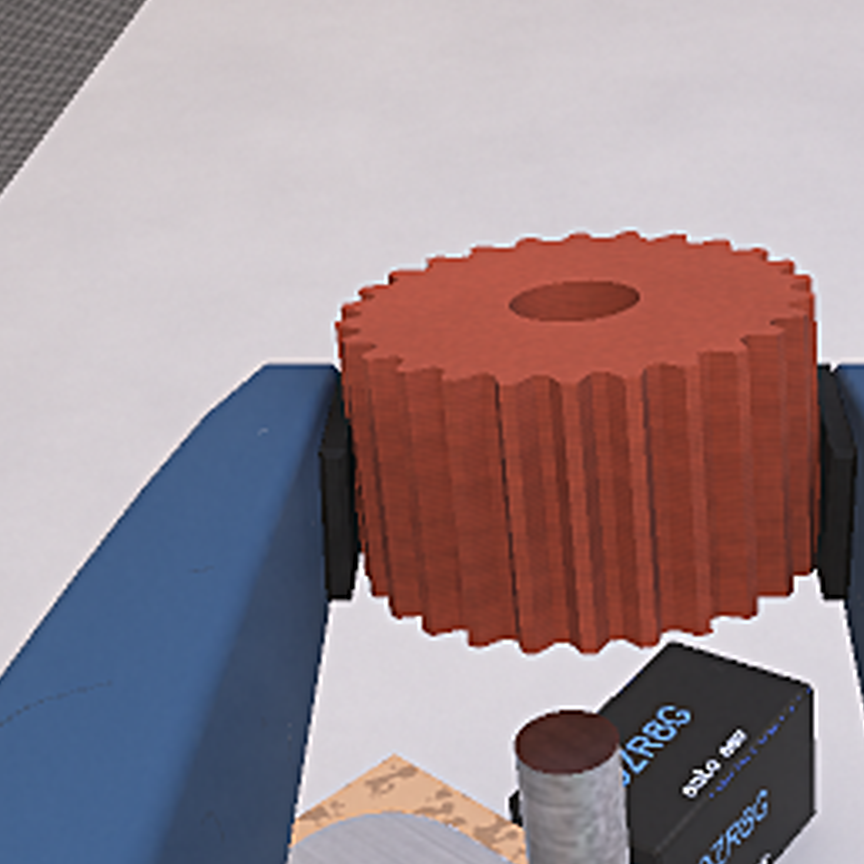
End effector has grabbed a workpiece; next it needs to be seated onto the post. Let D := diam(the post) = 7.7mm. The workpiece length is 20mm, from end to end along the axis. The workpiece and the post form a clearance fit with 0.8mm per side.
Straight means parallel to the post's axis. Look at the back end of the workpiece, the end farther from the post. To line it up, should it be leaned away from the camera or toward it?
Toward it

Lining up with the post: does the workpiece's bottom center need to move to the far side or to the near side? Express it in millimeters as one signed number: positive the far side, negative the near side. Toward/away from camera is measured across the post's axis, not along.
-11
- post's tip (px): (566, 741)
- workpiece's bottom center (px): (592, 548)
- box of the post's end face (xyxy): [514, 709, 619, 775]
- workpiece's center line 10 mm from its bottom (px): (583, 424)
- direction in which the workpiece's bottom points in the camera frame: [0.07, 0.92, 0.39]
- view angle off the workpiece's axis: 65 degrees
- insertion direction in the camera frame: [0.08, 0.86, 0.51]
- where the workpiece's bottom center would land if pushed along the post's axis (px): (601, 650)
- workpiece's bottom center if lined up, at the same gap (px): (556, 636)
